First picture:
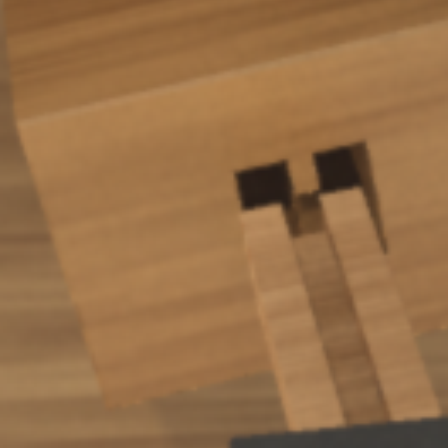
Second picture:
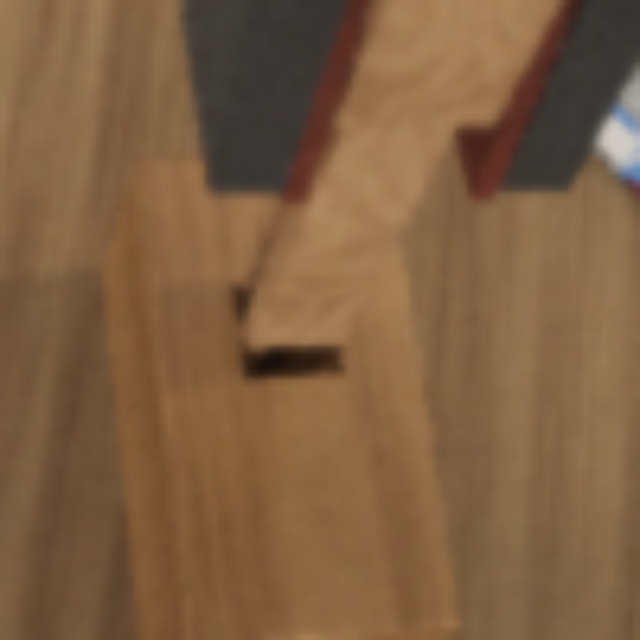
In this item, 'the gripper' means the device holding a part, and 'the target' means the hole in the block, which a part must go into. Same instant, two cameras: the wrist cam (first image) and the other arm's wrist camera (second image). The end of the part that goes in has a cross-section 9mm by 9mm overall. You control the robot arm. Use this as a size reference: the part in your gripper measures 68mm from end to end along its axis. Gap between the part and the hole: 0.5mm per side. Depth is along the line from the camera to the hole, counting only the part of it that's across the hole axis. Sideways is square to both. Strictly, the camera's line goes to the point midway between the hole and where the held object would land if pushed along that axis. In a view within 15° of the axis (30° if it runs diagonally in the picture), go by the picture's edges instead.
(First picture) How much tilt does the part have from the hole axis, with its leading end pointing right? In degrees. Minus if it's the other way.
0
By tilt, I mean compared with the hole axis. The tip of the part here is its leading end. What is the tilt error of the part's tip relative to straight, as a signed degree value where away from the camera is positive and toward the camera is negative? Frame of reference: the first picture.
-2°
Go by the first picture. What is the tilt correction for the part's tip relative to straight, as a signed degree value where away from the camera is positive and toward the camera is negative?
+2°
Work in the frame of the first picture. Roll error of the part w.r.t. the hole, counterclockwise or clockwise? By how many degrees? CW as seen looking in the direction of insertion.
Clockwise, 2°
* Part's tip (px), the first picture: (308, 251)
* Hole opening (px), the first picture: (312, 215)
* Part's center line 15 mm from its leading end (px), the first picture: (344, 368)
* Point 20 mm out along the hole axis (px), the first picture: (358, 362)
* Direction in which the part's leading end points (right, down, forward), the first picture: [-0.20, -0.64, 0.74]
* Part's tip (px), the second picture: (289, 302)
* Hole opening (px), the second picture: (288, 328)
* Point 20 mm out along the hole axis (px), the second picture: (335, 239)
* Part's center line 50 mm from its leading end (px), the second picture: (410, 37)
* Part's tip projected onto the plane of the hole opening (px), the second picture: (281, 318)
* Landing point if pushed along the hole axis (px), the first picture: (300, 225)
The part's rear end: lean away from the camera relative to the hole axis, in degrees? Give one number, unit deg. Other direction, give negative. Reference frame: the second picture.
-1
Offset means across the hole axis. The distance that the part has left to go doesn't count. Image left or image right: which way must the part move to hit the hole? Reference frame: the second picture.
Image right
